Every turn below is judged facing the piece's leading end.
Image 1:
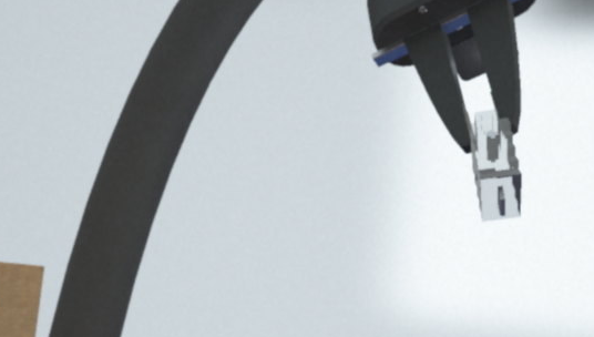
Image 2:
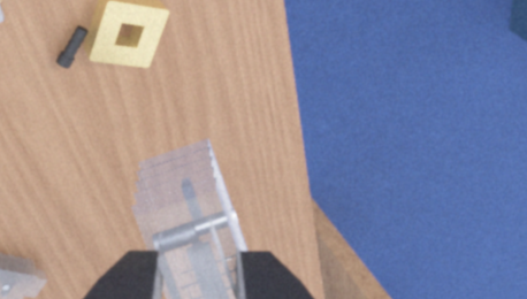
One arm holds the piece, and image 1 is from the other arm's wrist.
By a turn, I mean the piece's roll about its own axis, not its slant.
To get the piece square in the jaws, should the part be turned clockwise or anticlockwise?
Anticlockwise
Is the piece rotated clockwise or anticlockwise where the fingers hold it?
Clockwise
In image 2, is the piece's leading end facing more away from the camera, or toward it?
Away
